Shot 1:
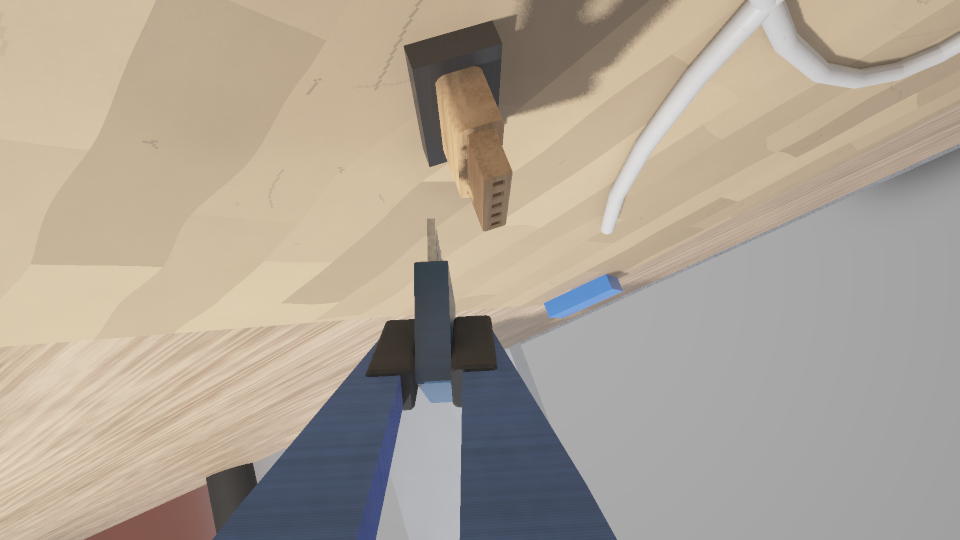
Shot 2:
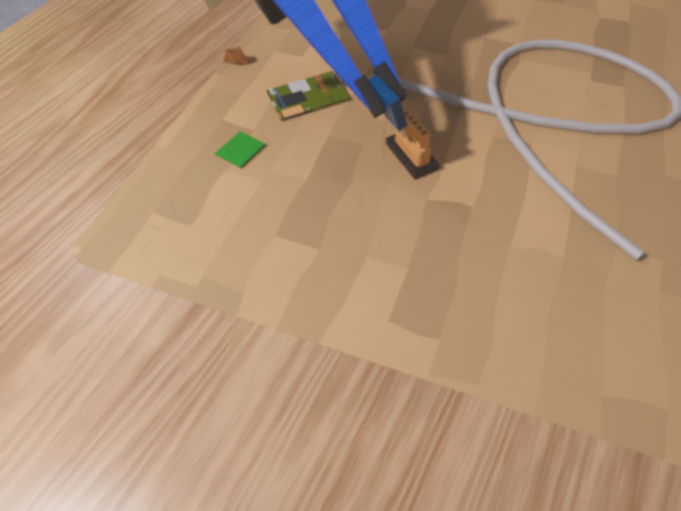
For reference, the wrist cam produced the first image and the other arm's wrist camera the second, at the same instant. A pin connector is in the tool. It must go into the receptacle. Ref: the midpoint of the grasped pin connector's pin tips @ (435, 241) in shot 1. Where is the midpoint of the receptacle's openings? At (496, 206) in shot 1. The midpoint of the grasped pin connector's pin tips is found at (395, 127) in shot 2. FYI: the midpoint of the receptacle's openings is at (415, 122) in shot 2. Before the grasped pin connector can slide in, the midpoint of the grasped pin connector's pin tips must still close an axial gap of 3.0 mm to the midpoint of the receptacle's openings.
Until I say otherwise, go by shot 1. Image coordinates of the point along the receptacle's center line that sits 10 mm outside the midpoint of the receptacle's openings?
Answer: (513, 248)
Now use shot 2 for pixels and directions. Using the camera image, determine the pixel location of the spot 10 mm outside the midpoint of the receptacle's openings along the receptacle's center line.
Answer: (416, 109)
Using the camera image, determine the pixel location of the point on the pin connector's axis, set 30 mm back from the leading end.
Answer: (383, 90)
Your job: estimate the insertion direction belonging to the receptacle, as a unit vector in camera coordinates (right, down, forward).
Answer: [0.05, 0.56, 0.83]
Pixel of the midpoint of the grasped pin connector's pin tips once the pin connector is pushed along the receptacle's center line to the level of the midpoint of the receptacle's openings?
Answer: (395, 131)
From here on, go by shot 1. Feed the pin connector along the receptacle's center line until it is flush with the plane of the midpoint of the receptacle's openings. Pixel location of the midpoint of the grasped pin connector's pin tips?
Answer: (431, 228)
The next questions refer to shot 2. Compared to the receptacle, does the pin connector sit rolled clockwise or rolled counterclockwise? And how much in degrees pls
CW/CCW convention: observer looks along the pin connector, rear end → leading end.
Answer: 0 degrees
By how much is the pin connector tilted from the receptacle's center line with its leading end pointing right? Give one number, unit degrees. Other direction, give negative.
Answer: 15
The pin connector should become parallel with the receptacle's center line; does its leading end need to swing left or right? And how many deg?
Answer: Left, 15 degrees
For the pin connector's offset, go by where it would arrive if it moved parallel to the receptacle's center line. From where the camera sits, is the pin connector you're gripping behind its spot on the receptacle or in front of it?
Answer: In front
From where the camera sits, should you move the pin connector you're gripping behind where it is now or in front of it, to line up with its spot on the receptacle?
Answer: Behind
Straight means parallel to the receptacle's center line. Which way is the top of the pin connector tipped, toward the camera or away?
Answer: toward
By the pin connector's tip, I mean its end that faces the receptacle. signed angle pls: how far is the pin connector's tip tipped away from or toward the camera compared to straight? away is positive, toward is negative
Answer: +7°
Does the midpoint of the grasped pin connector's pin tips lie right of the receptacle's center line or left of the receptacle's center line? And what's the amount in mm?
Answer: Left, 12 mm
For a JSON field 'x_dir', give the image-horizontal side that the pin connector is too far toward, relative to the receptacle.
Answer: left
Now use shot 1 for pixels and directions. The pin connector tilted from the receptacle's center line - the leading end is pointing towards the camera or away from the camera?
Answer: Away
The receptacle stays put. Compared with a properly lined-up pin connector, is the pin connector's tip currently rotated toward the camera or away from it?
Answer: The tip is rotated 5° away from the camera.
